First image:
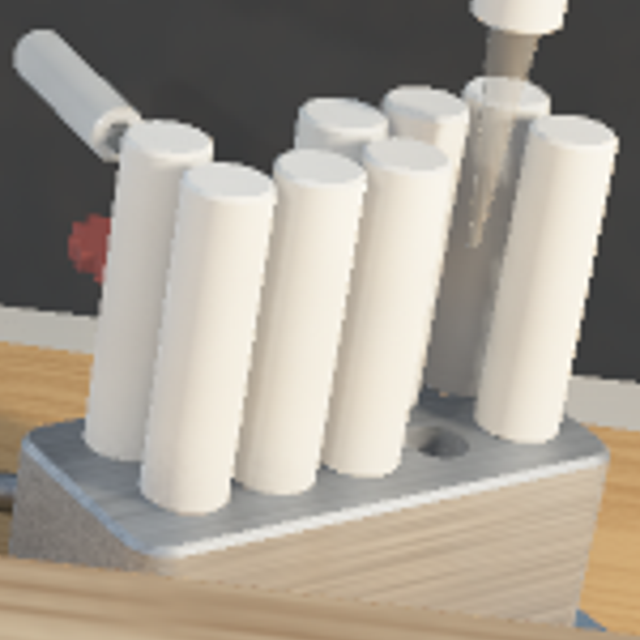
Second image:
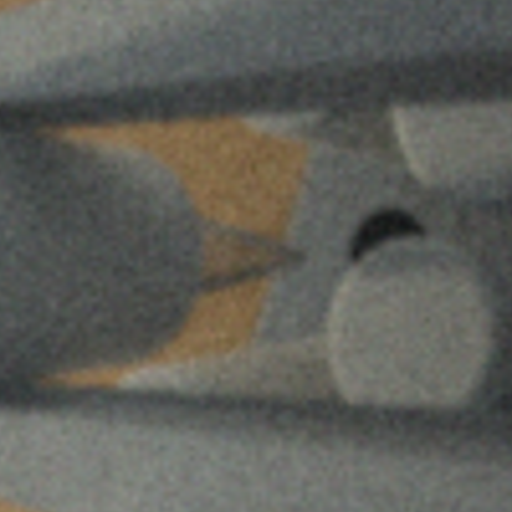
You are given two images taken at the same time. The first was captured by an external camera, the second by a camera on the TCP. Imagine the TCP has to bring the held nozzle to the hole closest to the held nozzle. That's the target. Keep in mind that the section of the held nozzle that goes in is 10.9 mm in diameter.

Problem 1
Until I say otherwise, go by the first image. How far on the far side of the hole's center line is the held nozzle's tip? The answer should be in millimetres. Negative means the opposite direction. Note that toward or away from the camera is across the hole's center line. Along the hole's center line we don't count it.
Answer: 0
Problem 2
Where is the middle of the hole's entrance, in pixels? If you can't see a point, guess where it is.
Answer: x=436, y=441
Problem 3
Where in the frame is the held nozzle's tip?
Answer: x=473, y=245
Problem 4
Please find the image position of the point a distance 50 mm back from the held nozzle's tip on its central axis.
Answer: x=514, y=29
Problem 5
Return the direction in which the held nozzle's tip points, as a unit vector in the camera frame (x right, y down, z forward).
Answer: [-0.09, 0.91, 0.40]
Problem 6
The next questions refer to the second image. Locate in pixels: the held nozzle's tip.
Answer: x=298, y=255
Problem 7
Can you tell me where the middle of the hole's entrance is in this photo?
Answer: x=390, y=256
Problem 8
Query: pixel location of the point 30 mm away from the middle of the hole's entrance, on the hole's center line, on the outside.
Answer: x=338, y=255
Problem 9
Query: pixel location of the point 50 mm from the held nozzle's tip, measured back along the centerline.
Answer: x=124, y=255
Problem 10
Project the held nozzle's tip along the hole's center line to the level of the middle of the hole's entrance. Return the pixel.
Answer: x=390, y=256
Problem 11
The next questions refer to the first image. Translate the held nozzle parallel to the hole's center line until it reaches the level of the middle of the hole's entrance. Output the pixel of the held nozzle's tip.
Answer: x=436, y=441
